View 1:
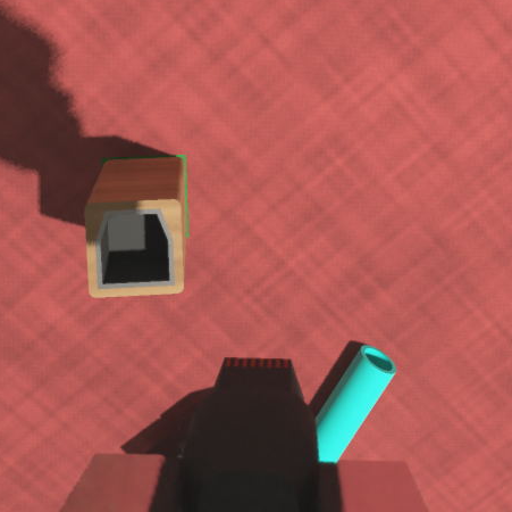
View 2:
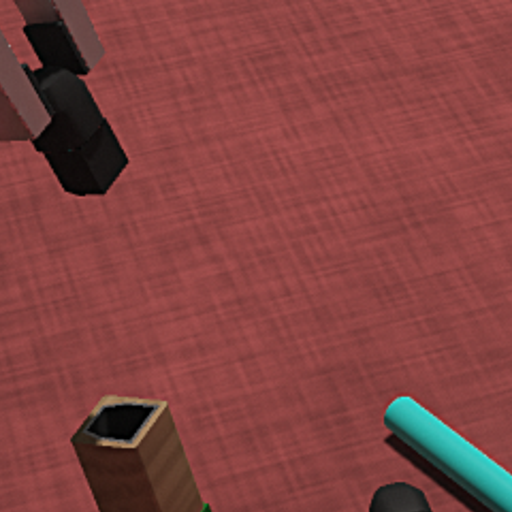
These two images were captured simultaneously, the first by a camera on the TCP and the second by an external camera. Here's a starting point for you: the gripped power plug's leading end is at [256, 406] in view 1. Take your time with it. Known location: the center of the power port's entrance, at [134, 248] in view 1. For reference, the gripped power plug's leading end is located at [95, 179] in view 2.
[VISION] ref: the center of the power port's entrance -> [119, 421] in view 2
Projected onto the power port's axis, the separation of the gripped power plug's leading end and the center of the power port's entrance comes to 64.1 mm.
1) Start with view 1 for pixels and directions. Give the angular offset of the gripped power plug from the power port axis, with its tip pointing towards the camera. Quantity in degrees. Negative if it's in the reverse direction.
-7
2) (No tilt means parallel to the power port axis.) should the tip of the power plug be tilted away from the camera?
no
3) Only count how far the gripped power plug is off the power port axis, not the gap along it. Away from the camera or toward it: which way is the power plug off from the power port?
away
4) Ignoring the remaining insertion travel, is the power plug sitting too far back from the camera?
Yes.
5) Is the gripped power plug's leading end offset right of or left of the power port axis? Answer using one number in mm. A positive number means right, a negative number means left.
22.7
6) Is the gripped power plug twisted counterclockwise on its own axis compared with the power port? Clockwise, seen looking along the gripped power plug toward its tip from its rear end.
No
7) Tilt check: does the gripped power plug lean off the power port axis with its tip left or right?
Right
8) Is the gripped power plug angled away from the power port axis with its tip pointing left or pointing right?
Right
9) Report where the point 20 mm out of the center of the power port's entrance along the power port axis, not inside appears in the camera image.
[127, 283]
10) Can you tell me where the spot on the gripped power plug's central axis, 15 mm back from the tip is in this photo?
[253, 454]
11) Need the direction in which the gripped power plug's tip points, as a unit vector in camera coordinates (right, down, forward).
[0.02, -0.03, 1.00]
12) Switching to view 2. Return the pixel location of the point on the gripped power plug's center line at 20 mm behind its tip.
[60, 117]
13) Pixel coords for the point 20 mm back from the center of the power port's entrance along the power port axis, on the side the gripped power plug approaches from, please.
[97, 364]
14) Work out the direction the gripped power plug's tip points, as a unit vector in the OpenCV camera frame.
[0.34, 0.69, 0.64]
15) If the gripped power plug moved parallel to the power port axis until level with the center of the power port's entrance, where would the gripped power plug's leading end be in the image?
[163, 372]
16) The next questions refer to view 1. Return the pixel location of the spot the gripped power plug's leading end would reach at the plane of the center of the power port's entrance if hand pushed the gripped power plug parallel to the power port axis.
[238, 254]
